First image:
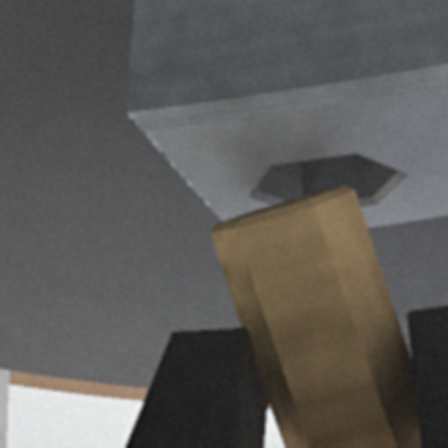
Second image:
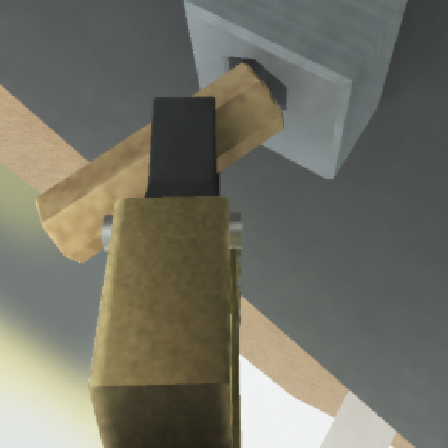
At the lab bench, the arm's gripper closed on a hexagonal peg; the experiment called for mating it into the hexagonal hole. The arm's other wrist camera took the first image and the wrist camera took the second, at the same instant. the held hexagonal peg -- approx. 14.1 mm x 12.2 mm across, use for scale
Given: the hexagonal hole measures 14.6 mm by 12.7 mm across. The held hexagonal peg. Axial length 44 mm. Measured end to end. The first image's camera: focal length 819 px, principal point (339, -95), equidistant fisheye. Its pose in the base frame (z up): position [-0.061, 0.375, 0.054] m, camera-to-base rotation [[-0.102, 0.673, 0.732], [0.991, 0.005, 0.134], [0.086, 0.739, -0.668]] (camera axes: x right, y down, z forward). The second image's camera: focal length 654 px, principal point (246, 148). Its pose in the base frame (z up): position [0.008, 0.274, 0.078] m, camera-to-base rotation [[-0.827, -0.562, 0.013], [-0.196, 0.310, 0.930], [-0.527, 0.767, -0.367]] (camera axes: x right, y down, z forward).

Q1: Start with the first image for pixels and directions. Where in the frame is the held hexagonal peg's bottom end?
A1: (279, 205)

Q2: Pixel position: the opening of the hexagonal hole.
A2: (327, 186)

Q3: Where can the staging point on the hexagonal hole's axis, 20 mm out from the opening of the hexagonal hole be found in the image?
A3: (345, 384)

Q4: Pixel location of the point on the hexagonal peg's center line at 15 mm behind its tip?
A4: (328, 352)

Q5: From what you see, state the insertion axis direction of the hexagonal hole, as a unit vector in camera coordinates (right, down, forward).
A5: [-0.09, -0.74, 0.67]

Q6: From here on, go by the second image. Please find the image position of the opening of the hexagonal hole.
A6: (255, 83)

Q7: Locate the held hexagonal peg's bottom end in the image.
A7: (266, 94)

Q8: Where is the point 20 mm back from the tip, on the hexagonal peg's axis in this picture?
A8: (172, 156)

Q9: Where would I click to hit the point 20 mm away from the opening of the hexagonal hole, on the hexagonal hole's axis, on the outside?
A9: (196, 166)

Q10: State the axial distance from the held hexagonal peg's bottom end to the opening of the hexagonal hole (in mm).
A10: 3.0

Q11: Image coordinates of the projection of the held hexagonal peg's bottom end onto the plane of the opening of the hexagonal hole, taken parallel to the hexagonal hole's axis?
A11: (274, 81)

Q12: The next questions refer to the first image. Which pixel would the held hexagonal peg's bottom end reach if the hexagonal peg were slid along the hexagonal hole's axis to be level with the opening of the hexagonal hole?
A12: (278, 176)

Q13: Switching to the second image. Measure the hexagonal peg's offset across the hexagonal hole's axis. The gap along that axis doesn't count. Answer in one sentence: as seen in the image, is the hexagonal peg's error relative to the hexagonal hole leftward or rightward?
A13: Its error is rightward.

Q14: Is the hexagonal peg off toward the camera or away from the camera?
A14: toward the camera

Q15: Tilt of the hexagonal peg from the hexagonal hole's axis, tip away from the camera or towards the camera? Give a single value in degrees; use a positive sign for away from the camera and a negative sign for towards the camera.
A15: -18

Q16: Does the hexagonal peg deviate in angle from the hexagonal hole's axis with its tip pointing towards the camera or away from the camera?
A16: Towards

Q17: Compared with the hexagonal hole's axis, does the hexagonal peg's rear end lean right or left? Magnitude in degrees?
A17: 21° left

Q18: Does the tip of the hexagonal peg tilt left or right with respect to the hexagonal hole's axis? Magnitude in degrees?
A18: 21° right

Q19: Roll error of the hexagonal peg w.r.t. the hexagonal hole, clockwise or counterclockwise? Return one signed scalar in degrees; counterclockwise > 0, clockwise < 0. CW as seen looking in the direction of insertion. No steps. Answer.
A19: -3

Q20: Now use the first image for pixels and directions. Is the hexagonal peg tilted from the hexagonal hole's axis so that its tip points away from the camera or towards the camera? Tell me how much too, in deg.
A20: 24° towards
